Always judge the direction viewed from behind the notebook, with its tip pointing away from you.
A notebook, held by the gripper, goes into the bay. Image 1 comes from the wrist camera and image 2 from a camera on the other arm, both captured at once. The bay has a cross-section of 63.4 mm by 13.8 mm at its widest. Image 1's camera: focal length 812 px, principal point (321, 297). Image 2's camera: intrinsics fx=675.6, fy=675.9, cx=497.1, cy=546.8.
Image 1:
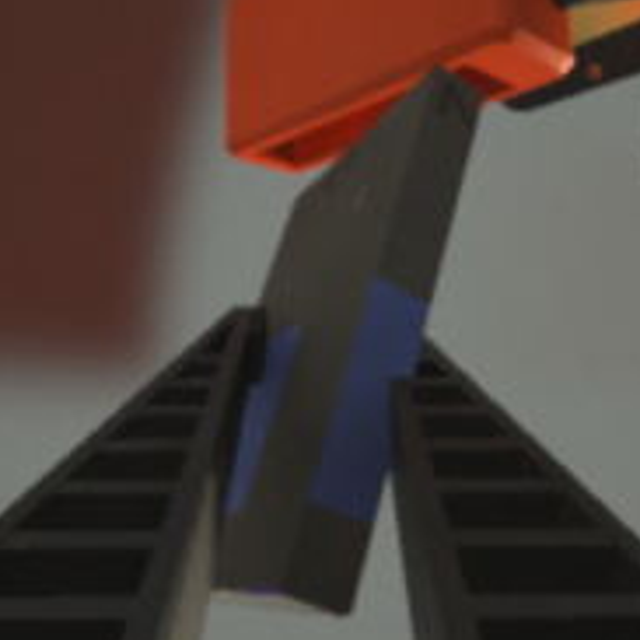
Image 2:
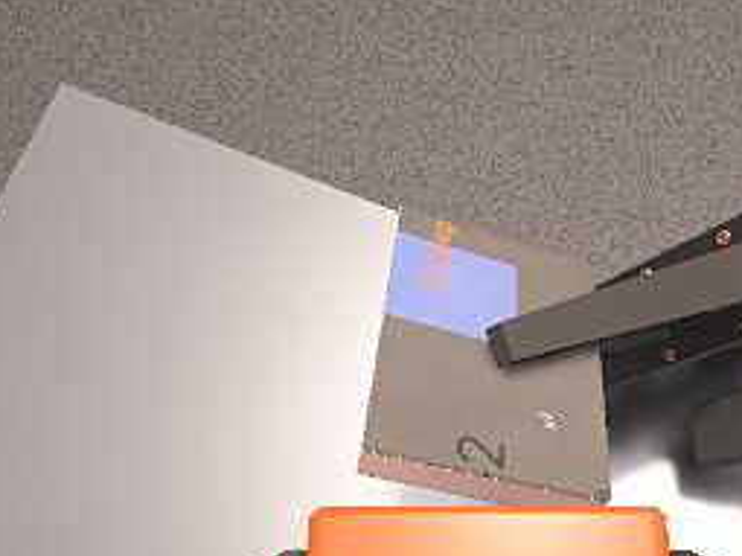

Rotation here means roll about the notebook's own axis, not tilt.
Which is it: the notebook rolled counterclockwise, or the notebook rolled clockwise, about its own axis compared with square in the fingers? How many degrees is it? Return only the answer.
Clockwise, 27°
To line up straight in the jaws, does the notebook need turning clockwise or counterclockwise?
Counterclockwise
